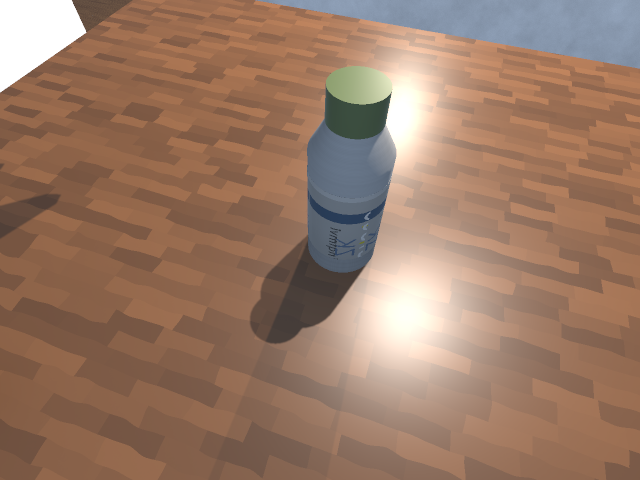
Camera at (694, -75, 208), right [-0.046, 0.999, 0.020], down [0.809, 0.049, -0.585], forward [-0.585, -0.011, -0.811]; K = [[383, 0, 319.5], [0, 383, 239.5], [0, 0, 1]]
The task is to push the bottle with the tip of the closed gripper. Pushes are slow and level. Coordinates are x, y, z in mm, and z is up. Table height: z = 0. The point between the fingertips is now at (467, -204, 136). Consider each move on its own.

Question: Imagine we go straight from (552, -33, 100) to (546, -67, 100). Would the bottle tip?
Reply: Yes

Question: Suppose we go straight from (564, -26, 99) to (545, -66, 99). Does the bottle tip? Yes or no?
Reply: Yes

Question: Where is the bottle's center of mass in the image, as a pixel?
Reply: (347, 191)
